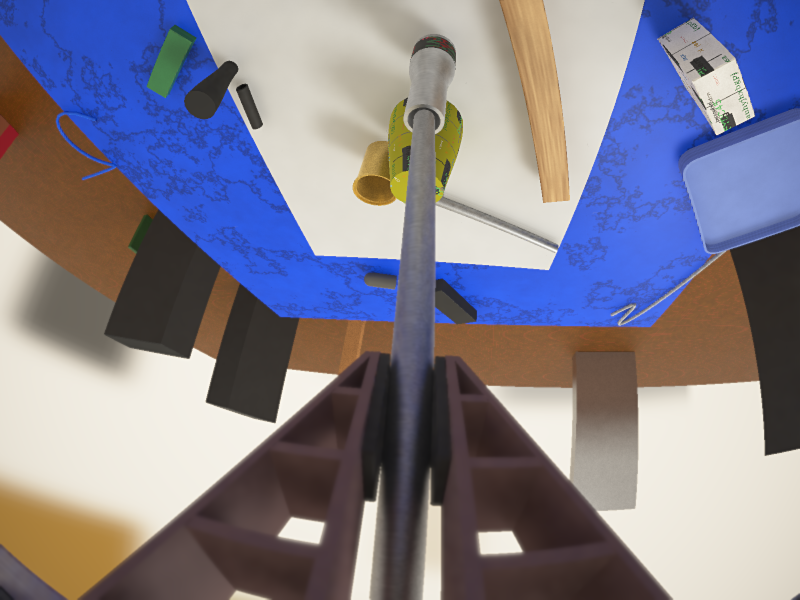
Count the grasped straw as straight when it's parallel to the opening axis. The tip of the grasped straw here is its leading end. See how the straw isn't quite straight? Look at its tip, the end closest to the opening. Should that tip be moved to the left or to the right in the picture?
Right
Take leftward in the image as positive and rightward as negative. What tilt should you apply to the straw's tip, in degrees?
-3°
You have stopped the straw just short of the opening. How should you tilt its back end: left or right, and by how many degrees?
Left, 3°
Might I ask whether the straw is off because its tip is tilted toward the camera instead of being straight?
No
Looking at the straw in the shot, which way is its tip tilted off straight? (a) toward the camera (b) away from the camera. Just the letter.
b
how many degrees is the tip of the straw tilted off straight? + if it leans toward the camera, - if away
-12°
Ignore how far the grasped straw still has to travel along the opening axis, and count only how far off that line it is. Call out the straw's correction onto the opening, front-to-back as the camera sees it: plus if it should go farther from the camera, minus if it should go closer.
+4 mm
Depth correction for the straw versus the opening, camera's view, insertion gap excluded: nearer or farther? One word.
farther
